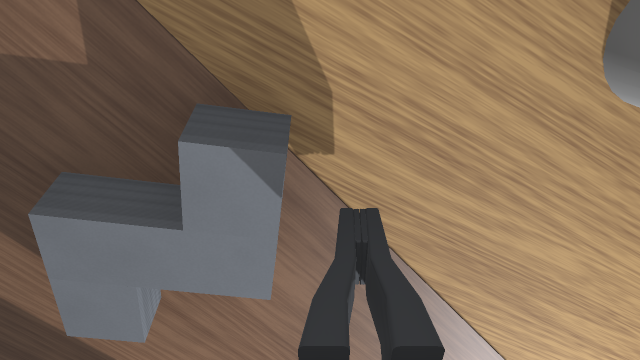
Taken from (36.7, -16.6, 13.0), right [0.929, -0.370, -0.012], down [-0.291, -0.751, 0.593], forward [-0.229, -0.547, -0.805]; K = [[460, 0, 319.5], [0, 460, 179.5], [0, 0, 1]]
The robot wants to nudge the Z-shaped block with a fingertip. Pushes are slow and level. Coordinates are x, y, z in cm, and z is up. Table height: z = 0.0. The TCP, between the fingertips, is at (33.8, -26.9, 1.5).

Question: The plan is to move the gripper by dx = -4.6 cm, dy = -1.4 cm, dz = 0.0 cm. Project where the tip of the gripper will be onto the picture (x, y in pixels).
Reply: (254, 289)

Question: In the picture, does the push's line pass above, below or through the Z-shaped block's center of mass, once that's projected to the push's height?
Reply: Below it

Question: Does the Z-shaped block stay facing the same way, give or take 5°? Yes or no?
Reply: No
